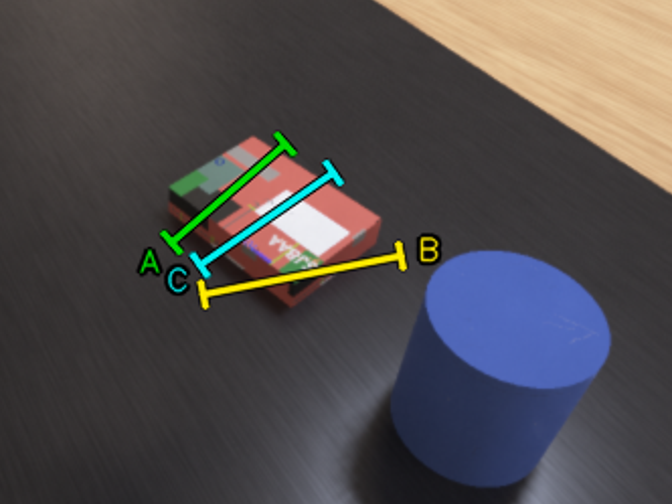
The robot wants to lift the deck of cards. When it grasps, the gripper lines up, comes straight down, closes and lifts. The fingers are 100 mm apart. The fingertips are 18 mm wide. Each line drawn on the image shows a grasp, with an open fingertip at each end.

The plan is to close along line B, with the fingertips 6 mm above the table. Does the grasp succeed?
No
